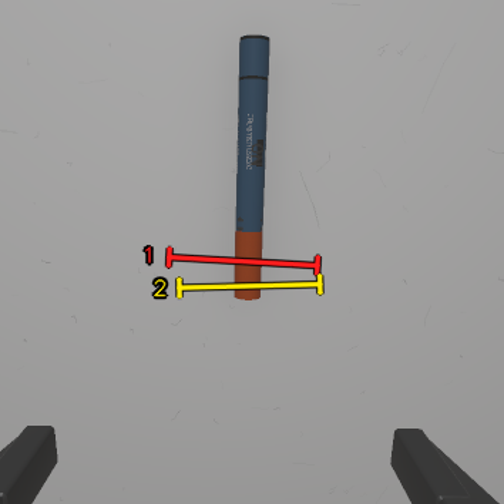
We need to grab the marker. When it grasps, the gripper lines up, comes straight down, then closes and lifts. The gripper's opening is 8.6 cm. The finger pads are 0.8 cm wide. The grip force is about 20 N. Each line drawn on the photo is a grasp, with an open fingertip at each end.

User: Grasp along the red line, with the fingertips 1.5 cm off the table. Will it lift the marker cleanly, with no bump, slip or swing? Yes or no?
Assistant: No
